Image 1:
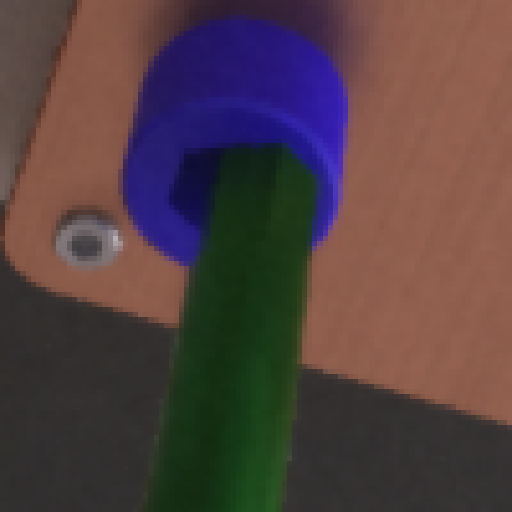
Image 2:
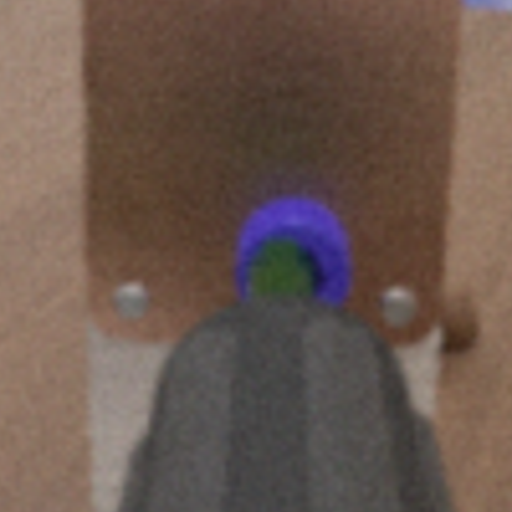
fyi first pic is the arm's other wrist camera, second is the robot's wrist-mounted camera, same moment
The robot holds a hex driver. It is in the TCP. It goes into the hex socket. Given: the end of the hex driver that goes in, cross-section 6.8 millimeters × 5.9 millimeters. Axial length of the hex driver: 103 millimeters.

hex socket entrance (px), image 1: (229, 193)
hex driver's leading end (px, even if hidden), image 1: (264, 182)
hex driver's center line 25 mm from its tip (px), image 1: (218, 467)
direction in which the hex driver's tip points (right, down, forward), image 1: [0.01, -0.51, 0.86]
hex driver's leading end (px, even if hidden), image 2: (280, 262)
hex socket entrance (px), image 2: (293, 277)
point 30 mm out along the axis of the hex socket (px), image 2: (298, 381)
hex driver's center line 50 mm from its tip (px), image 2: (282, 464)
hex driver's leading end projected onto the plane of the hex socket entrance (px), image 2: (280, 262)
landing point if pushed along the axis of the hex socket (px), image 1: (265, 181)

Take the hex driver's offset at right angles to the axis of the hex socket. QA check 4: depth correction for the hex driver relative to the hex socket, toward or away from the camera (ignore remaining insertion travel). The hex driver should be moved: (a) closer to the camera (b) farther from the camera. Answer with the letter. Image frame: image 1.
b

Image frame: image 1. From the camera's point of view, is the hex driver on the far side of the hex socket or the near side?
The near side

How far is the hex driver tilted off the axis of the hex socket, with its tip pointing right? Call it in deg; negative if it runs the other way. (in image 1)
0.4

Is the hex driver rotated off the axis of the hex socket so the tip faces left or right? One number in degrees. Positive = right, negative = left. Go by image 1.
0.4

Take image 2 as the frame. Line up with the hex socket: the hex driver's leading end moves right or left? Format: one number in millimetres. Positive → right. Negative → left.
1
